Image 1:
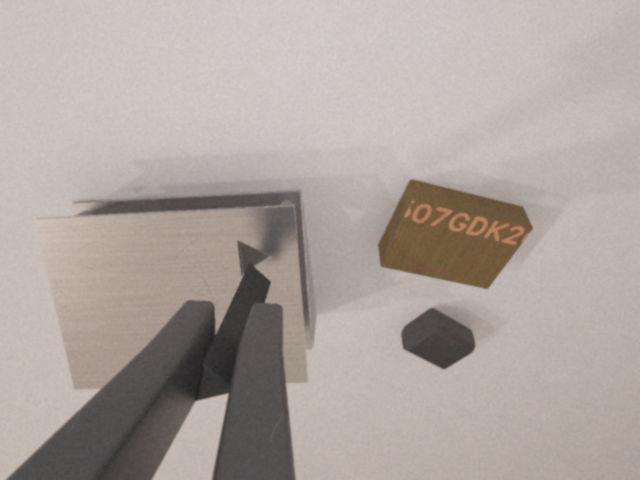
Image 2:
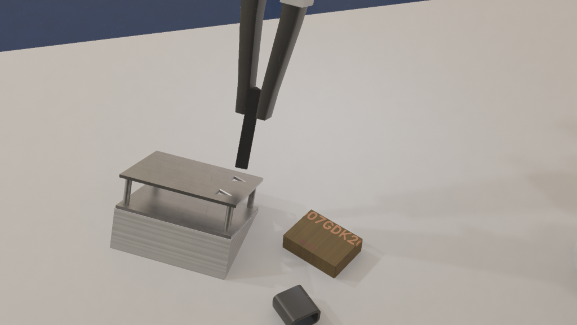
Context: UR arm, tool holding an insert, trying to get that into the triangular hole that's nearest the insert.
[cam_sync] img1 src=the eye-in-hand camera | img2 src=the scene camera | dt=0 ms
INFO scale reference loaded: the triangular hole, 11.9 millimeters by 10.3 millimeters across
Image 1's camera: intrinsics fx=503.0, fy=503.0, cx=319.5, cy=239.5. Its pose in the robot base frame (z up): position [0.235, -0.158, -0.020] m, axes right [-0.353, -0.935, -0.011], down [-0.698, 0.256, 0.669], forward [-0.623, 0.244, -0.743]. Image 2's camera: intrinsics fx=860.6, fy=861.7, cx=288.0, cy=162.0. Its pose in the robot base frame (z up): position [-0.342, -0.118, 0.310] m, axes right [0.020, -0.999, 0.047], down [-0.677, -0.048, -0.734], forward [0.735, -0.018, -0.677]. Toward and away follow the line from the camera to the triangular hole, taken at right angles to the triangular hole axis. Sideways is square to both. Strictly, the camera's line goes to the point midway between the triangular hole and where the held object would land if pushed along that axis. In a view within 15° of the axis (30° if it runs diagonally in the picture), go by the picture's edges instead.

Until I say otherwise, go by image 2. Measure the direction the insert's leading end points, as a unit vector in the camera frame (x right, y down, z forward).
[-0.19, 0.93, 0.32]
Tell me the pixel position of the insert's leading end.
[241, 167]
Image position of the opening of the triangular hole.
[236, 179]
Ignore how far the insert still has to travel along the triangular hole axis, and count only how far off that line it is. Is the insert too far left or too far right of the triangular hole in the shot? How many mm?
Right, 2.3 mm
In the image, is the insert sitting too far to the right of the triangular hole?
Yes
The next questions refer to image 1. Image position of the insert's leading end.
[255, 277]
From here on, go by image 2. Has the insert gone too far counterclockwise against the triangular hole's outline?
No
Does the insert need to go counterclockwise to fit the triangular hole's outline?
Yes
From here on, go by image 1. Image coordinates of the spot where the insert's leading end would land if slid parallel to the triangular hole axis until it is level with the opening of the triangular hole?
[260, 265]
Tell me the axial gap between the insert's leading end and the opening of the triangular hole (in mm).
11.1
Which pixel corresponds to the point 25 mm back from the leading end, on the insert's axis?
[242, 309]
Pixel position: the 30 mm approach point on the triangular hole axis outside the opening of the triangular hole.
[232, 291]
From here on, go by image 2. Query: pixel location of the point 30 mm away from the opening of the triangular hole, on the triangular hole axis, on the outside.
[242, 142]
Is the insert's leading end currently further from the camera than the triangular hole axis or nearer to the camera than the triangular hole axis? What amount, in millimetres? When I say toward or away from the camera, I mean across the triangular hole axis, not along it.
3.8 mm nearer
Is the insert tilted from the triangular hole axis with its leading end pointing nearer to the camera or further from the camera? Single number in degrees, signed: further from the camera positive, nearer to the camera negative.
0
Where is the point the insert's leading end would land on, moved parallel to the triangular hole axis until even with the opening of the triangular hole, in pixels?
[239, 181]
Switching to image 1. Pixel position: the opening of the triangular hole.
[250, 257]
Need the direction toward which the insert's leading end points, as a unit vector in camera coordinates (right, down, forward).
[0.02, -0.29, 0.96]
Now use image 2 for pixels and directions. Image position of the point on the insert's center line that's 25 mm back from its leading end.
[247, 136]
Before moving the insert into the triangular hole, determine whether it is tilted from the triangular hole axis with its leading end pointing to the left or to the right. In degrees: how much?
1° left
